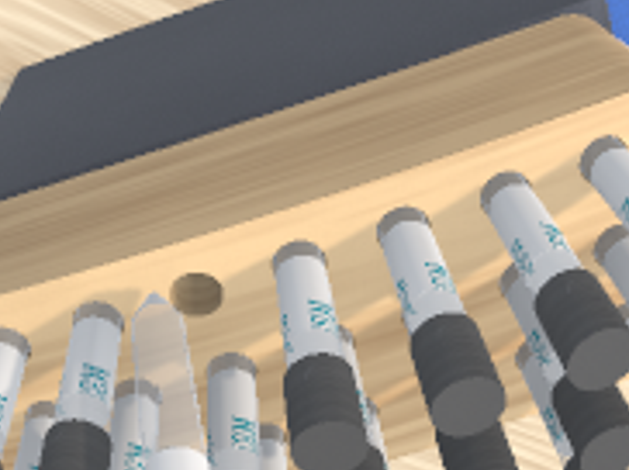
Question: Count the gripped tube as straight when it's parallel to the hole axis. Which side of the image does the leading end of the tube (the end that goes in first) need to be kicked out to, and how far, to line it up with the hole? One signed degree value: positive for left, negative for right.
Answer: -7°
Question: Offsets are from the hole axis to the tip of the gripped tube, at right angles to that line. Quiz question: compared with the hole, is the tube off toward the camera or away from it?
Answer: Toward it
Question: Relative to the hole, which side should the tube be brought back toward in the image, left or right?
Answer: Right
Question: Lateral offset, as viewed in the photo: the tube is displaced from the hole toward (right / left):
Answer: Left
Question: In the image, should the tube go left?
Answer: No
